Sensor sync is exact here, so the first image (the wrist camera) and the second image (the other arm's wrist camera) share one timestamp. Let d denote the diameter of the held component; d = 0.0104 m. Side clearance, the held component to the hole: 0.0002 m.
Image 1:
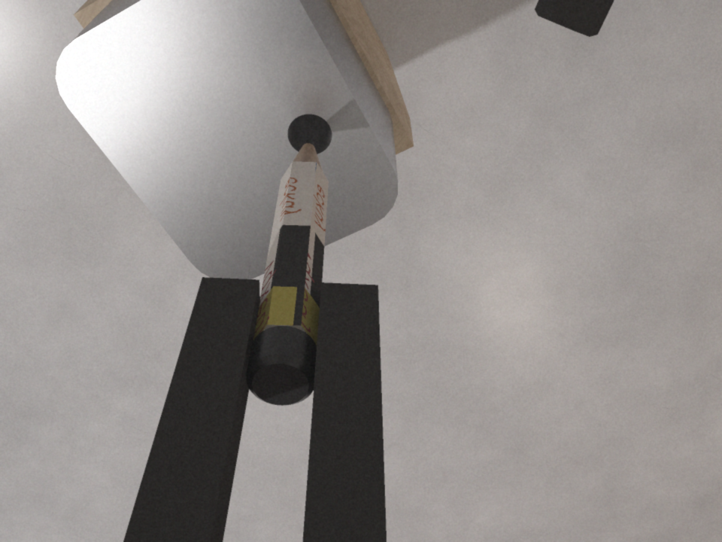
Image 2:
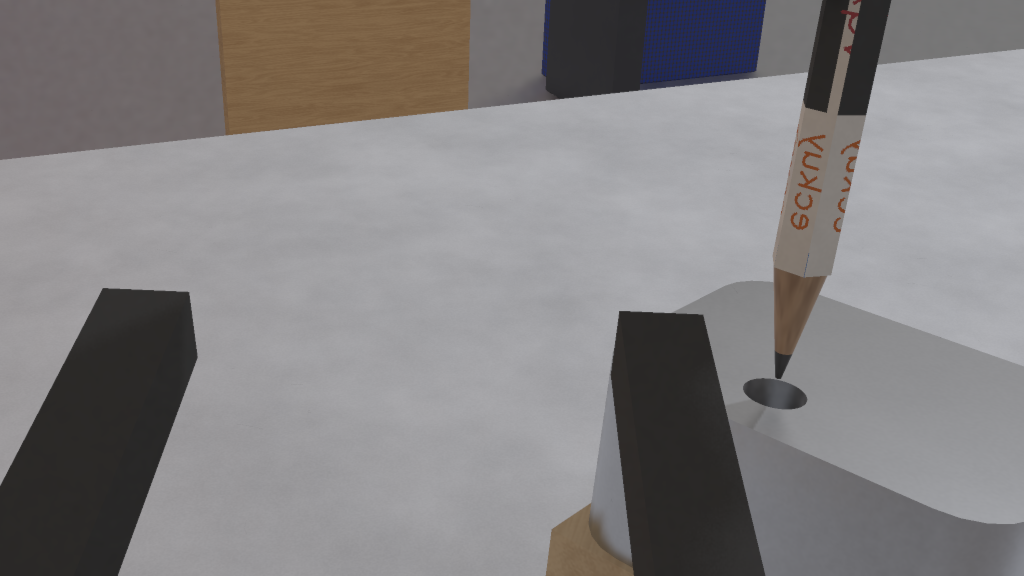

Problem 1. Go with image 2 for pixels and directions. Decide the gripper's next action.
It's lined up and straight, so guide it straight in.
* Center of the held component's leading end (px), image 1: [309, 140]
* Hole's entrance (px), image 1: [309, 134]
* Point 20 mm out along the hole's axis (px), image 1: [305, 172]
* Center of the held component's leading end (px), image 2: [778, 377]
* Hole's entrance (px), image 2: [774, 393]
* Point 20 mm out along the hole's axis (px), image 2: [797, 286]
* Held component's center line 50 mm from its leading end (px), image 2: [838, 87]
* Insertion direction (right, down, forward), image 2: [-0.09, 0.91, 0.40]
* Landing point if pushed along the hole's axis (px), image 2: [774, 393]
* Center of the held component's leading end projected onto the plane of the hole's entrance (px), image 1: [310, 134]
